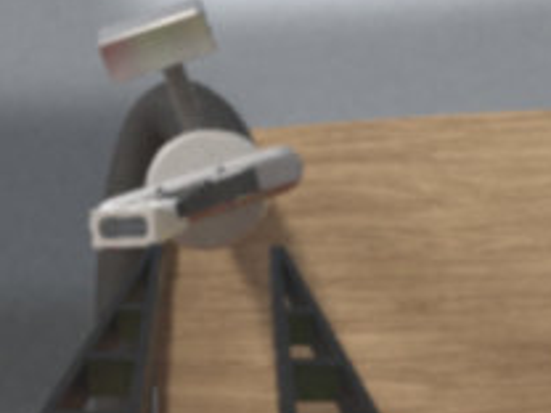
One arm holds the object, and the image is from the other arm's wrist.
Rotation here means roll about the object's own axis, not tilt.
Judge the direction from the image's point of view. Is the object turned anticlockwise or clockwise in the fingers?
clockwise
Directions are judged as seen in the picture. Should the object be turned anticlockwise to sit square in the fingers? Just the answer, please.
yes
